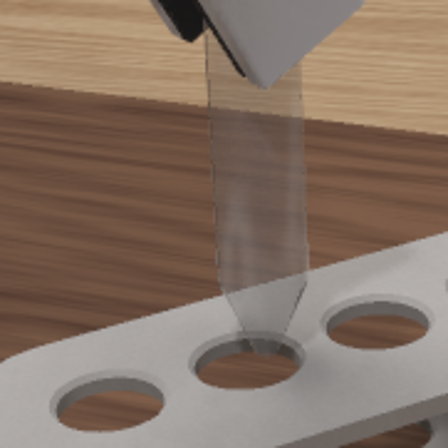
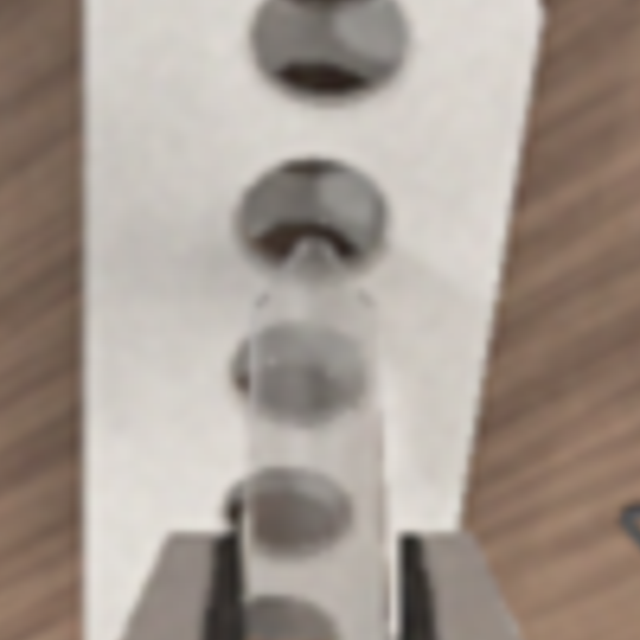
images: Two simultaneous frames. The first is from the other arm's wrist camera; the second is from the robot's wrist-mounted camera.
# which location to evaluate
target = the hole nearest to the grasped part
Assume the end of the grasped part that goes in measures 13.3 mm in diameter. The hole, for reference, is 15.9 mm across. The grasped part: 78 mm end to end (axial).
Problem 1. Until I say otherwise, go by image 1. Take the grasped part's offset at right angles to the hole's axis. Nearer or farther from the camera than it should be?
farther
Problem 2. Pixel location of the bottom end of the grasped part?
(266, 351)
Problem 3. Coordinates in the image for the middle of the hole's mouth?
(247, 359)
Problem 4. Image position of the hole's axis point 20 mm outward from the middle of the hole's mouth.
(236, 238)
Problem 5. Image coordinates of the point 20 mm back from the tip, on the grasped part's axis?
(261, 228)
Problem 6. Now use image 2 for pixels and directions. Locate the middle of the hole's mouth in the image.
(313, 224)
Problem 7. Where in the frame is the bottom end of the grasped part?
(313, 251)
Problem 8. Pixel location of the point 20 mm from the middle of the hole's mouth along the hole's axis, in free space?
(312, 344)
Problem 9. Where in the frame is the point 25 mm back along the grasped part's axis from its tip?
(315, 411)
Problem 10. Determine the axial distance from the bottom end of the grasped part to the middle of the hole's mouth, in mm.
0.2
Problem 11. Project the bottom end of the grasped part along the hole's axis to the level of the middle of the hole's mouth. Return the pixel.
(313, 250)
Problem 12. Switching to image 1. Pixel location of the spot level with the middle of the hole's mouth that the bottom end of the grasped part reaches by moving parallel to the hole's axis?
(266, 352)
